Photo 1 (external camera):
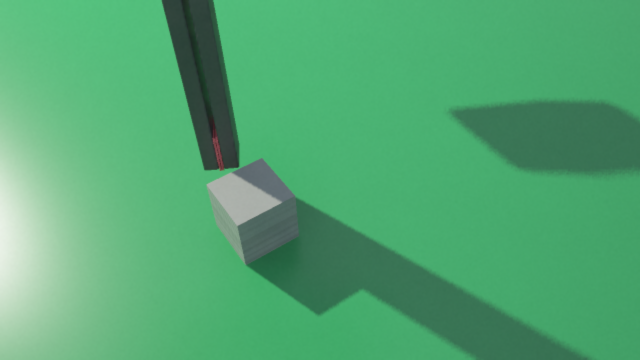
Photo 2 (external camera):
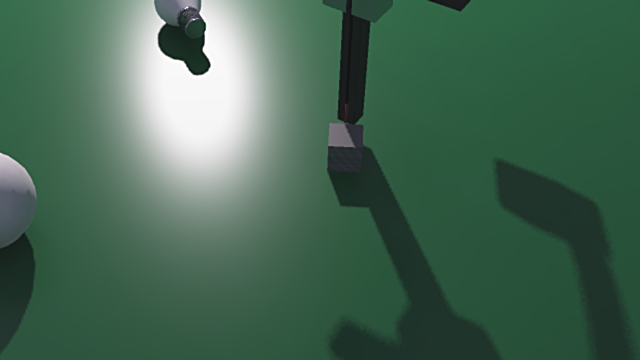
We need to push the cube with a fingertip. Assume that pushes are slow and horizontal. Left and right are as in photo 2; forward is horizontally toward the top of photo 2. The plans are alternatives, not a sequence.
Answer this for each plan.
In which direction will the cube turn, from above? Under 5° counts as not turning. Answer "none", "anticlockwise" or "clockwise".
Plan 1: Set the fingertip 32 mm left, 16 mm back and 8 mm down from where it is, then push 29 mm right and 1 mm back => clockwise
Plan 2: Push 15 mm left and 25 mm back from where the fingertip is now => anticlockwise
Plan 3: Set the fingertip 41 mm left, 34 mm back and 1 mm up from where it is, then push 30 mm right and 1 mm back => anticlockwise
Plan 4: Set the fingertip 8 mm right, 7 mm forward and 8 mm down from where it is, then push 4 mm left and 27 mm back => clockwise
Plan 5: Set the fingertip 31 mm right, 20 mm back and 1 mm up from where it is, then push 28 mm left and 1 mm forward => anticlockwise
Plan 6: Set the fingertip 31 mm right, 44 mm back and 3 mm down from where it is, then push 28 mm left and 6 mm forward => clockwise
